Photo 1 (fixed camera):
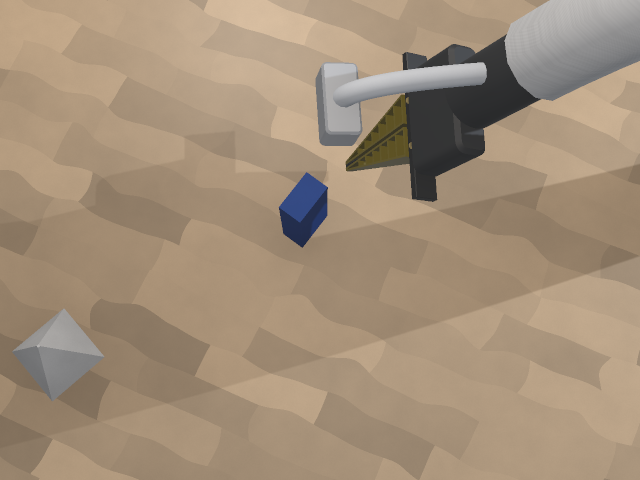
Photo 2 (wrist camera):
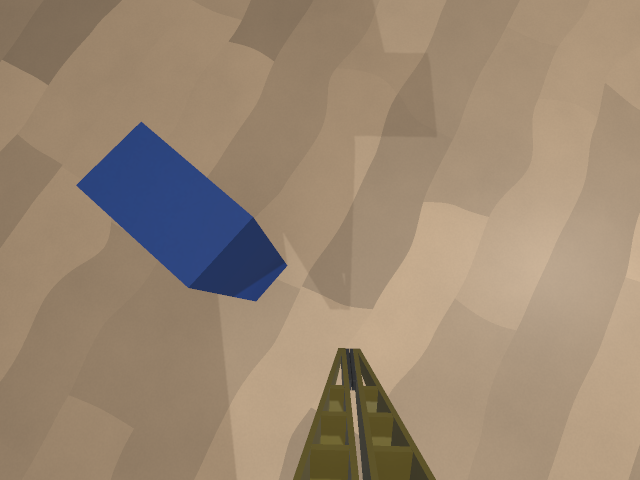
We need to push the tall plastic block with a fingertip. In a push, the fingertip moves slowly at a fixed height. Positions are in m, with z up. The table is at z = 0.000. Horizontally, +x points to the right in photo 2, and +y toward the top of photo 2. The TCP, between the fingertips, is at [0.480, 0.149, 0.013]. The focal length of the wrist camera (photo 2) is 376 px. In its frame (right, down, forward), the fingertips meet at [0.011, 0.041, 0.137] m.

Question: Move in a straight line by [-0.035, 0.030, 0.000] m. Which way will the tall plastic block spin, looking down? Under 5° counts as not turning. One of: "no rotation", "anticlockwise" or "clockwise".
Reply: no rotation

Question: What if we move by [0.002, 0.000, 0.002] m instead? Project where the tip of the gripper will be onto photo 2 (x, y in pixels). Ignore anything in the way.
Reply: [353, 353]

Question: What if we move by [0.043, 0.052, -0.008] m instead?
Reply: [451, 219]

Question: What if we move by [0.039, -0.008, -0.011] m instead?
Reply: [448, 371]
